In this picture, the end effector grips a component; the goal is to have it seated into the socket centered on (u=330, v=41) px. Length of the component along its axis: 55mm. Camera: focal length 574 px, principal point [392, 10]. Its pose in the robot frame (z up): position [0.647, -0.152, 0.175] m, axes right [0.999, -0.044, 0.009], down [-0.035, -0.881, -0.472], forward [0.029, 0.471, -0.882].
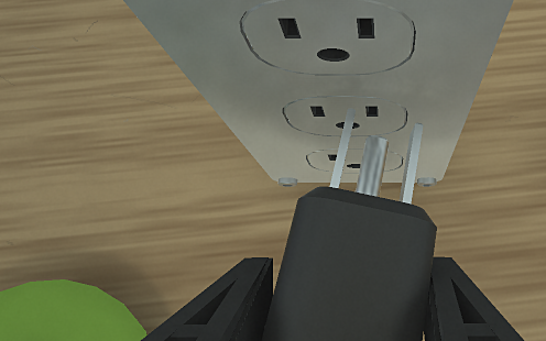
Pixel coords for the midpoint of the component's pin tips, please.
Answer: [381, 129]

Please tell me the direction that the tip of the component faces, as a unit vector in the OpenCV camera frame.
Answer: [0.17, -0.84, 0.51]

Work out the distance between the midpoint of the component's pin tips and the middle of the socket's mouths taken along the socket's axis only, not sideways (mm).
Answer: 10 mm

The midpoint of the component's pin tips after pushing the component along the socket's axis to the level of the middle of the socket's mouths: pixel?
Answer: [381, 81]

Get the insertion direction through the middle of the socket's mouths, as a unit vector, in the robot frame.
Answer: [0.04, 1.00, 0.00]

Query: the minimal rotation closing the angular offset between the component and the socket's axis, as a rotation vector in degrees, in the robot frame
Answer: [3, 0, 10]

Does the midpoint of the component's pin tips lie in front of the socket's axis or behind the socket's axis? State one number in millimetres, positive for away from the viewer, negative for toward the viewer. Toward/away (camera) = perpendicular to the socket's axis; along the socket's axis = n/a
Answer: 19

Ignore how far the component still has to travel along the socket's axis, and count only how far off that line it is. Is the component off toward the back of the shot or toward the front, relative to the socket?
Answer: Toward the back

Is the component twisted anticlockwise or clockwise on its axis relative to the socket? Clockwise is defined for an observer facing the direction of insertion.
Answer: clockwise

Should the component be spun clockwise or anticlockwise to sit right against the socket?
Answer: anticlockwise

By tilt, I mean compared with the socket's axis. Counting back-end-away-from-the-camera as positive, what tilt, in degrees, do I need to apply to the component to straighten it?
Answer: 3 degrees

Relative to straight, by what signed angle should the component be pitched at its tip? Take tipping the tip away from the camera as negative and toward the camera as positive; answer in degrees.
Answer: +3°

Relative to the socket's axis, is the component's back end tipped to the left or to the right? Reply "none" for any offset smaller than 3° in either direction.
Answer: left

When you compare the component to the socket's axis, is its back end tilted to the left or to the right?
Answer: left

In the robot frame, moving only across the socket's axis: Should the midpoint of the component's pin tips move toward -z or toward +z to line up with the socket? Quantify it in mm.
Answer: +z, 19 mm
